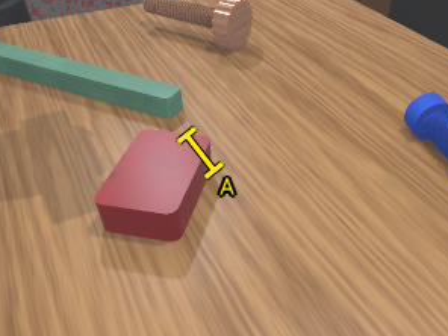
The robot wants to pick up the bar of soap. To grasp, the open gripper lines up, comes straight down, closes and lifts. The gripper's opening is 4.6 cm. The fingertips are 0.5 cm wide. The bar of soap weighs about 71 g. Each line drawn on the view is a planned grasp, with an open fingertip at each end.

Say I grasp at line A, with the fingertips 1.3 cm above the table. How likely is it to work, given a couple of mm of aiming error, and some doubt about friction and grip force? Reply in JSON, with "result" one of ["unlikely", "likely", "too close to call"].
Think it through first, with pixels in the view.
Open fingertips: [186, 135] and [214, 170]
Way in: clear.
The fingers overlap it by 1.0 cm from their tips.
They meet a corner or a slope.
That's too steep for friction to hold.
Answer: {"result": "unlikely"}
